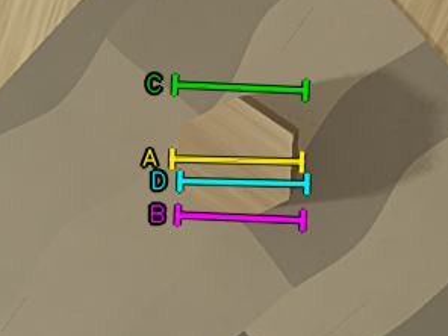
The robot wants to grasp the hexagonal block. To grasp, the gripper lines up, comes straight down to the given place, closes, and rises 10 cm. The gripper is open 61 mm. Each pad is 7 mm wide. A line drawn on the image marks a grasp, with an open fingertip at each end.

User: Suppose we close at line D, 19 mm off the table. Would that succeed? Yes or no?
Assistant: Yes
